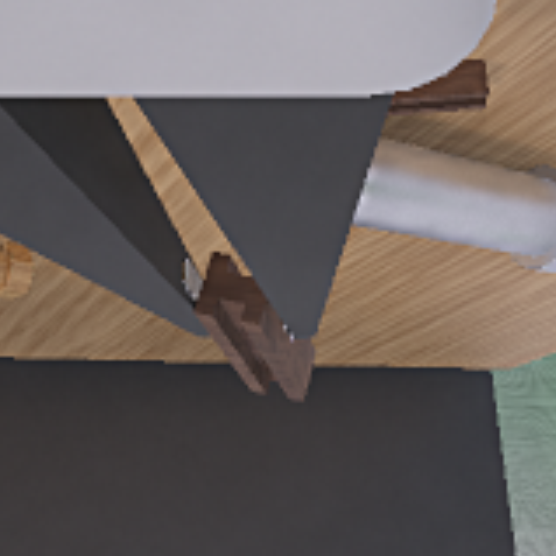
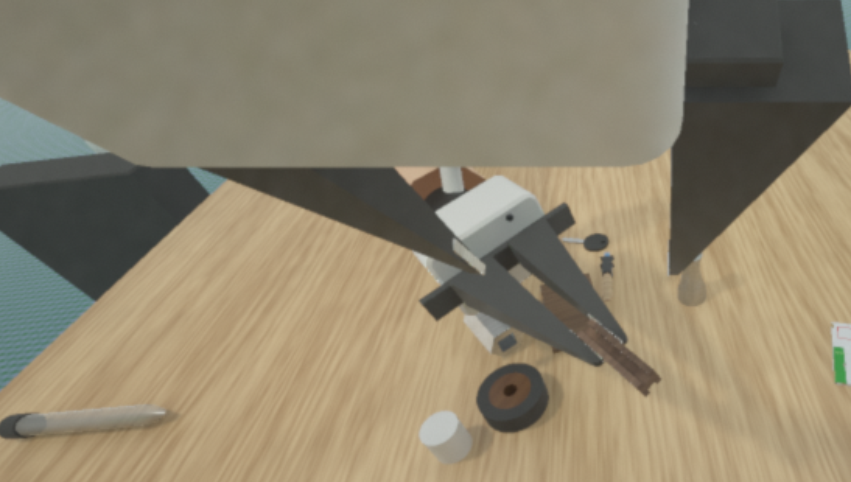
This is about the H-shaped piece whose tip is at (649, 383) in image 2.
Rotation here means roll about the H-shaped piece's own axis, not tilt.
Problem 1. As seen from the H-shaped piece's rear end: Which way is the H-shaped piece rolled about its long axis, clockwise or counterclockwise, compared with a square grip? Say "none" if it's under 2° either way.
clockwise
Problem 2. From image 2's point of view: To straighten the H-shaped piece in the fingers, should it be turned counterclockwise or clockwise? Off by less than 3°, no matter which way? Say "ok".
clockwise
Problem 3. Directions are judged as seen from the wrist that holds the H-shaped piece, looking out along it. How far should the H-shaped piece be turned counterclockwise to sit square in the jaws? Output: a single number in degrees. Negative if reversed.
11
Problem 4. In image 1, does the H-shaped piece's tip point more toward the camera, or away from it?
away
